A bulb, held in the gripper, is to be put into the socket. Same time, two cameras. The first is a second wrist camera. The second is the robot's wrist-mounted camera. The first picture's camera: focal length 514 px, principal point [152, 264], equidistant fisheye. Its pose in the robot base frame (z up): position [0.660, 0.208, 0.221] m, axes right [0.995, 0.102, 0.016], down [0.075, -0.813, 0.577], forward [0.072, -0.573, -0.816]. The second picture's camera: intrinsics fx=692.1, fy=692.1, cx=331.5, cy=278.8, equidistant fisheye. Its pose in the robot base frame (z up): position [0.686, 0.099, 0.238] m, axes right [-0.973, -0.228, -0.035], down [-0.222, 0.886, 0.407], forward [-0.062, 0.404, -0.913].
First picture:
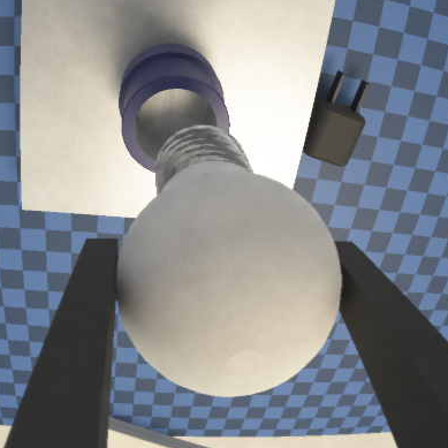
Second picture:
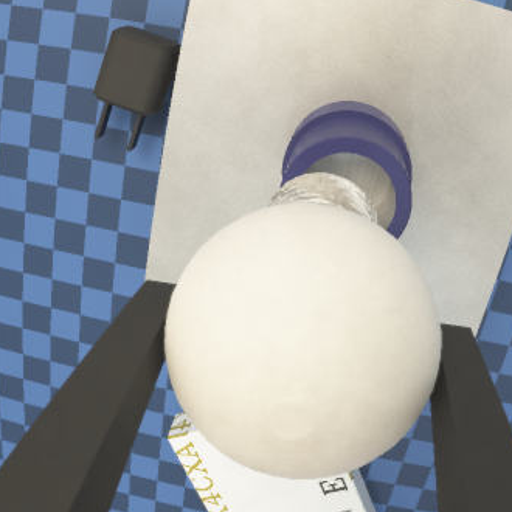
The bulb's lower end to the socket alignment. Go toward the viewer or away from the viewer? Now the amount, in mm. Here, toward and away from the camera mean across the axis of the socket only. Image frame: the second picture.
2.0 mm away
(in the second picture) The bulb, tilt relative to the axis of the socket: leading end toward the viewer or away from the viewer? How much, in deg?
0°
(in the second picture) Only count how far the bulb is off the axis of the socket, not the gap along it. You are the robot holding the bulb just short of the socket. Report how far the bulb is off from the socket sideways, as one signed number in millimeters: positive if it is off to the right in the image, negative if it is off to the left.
-5.4 mm
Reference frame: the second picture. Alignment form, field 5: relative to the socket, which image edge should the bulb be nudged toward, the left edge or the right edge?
Right edge
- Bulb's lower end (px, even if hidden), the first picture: [200, 165]
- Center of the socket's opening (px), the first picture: [176, 128]
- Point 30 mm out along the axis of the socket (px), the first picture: [182, 166]
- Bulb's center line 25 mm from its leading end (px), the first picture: [211, 209]
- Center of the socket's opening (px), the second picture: [345, 201]
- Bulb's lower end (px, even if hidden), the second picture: [320, 224]
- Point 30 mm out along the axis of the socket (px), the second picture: [343, 243]
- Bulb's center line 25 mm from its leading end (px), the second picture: [313, 268]
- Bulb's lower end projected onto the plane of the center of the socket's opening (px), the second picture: [325, 192]
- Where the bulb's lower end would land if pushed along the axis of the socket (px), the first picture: [193, 133]
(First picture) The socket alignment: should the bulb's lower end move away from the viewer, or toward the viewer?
Toward
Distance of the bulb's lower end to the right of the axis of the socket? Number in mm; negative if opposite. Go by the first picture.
4.9
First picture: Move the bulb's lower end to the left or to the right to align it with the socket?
Left
